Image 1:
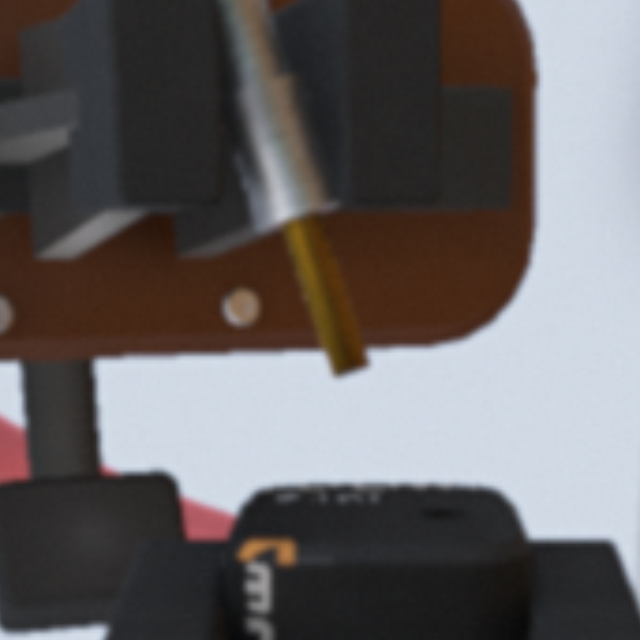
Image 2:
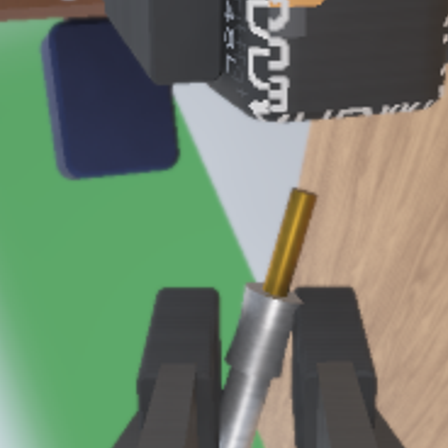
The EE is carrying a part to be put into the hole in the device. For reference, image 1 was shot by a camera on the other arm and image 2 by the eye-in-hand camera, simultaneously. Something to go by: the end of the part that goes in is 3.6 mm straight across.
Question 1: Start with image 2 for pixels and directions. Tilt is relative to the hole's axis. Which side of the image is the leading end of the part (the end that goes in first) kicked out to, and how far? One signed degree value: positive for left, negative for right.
-16°
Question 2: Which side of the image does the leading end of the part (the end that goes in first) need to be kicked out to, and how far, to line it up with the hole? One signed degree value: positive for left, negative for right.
16°
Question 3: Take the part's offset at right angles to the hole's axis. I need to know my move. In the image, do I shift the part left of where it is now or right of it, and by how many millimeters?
Right of it, 6 mm
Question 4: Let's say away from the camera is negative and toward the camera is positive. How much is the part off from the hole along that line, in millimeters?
+6 mm
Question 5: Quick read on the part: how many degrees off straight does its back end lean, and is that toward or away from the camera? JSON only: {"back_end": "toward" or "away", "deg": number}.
{"back_end": "toward", "deg": 11}
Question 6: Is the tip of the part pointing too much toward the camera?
No
